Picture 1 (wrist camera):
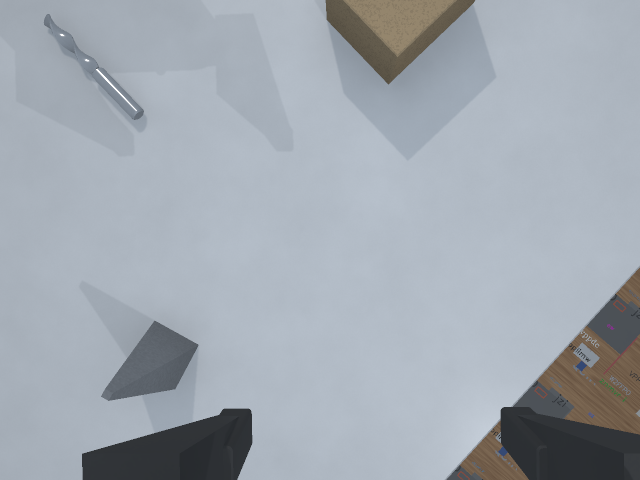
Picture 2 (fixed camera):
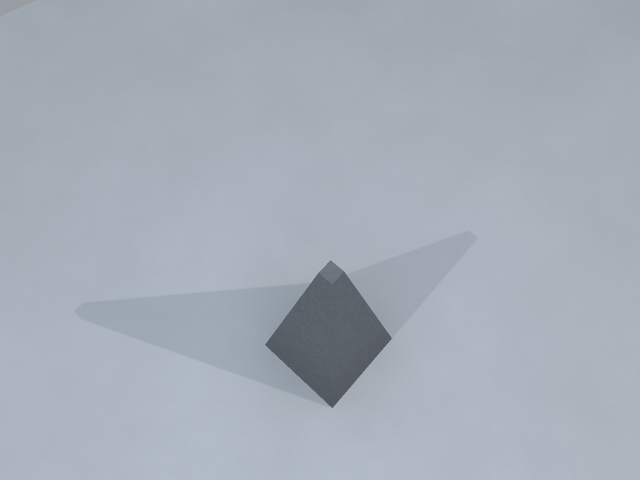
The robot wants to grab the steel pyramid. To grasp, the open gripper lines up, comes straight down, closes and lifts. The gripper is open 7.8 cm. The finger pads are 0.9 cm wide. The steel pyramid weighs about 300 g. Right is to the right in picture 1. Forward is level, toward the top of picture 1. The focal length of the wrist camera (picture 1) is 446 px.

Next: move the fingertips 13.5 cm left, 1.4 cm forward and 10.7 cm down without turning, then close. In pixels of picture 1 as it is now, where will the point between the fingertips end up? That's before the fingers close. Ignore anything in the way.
[120, 316]

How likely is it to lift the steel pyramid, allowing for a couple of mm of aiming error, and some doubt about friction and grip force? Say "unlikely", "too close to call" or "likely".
unlikely
